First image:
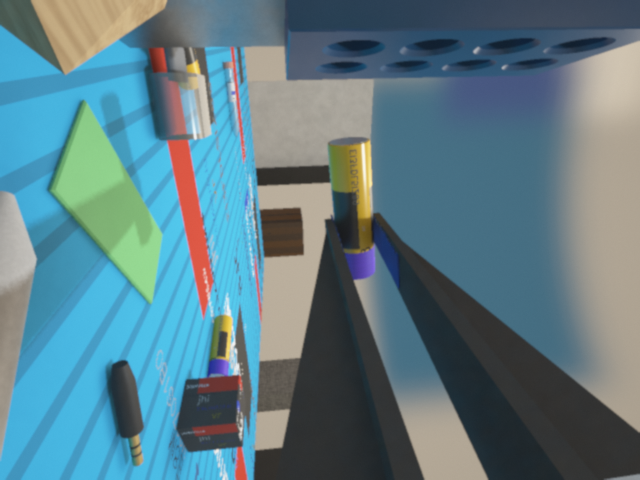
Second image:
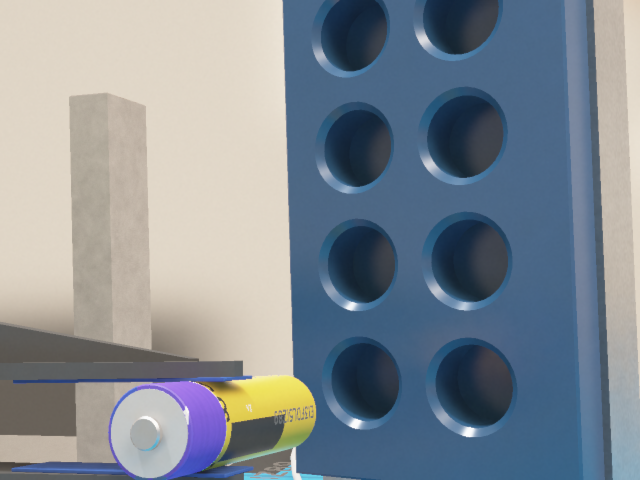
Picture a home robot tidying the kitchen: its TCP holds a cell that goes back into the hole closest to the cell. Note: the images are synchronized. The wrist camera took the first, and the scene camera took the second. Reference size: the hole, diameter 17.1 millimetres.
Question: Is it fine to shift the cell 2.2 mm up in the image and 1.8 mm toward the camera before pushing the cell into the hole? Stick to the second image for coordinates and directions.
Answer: No. Swing the cell's back end 12.4° away from the camera, pivoting on its tip. Then make that move, and guide it straight in.
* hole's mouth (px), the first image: [353, 49]
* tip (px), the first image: [348, 140]
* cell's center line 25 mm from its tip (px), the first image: [352, 210]
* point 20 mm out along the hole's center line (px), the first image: [354, 114]
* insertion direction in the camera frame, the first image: [-0.04, -0.97, -0.22]
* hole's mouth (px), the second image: [360, 382]
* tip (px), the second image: [282, 412]
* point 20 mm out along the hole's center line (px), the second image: [310, 394]
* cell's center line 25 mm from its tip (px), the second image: [224, 421]
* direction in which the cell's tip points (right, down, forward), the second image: [0.36, 0.10, 0.93]
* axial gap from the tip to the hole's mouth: 28.3 mm
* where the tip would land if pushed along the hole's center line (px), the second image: [356, 394]
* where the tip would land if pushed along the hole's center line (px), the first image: [346, 48]
